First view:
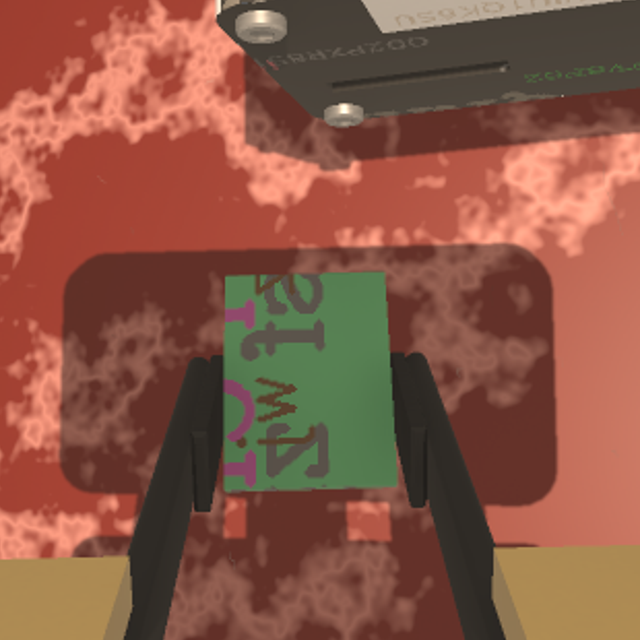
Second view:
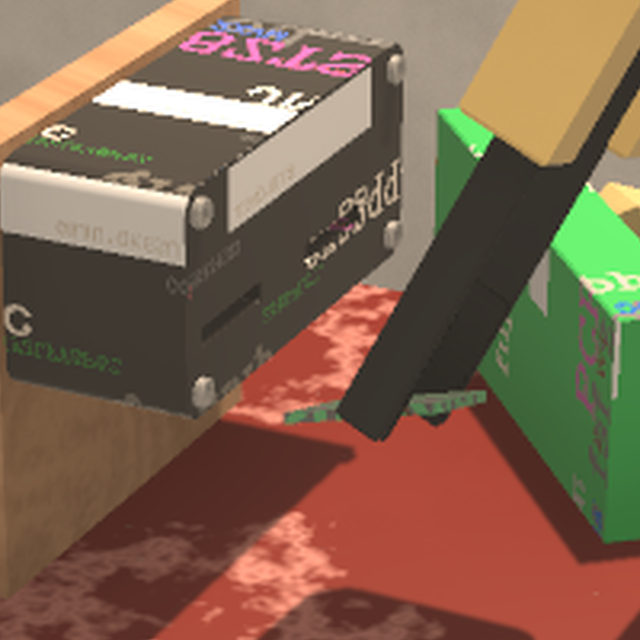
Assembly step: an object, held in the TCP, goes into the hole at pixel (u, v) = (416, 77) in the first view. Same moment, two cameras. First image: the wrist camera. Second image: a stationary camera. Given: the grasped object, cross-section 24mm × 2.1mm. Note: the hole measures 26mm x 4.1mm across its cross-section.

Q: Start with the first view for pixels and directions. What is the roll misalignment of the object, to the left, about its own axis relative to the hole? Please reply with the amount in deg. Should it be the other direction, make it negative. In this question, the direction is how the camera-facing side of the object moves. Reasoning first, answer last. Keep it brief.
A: Across its leading end, its midline runs from (225, 277) to (384, 273)
Matched to the hole, that would run from (230, 286) to (382, 264)
So it's rolled about 17° to the right
Answer: -17
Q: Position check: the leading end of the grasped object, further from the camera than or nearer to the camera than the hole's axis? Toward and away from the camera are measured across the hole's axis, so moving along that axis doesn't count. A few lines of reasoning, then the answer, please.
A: The first view: leading end at (304, 275), hole at (416, 77)
The second view: leading end at (308, 412), hole at (231, 314)
Let g be the gap along the axis, d the offset away from the first view's camera, and s the offset to the right in the first view
s ≈ -17.2 mm
In the first view it looks 28.5 mm out along the axis: 0.94 g + 0.33 d + 0.02 s = 28.5
In the second view it looks 15.5 mm across the axis (down is positive): 0.98 d - 0.21 s = 15.5
Solving: g = 26.4 mm, d = 12.1 mm
Answer: Further
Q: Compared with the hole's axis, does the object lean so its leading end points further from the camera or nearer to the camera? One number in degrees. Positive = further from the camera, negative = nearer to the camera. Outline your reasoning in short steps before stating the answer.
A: If it were straight, the object would be seen about 82° from end-on
It's seen about 67° from end-on
Its back end leans 82 - 67 = 15° nearer to the camera, so its leading end points further from the camera
Answer: 15
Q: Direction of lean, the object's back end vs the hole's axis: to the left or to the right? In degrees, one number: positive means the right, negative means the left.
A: 1
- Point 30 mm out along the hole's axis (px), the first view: (425, 285)
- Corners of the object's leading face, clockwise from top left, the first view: (224, 275), (384, 270), (383, 276), (226, 280)
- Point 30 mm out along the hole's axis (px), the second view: (369, 341)
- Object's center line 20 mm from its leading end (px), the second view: (405, 405)
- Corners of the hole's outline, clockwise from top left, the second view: (201, 328), (260, 281), (260, 300), (201, 348)
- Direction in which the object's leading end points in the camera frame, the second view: [-0.92, 0.05, 0.40]
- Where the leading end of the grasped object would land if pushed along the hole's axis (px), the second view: (185, 386)
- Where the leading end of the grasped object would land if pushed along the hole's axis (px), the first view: (301, 108)
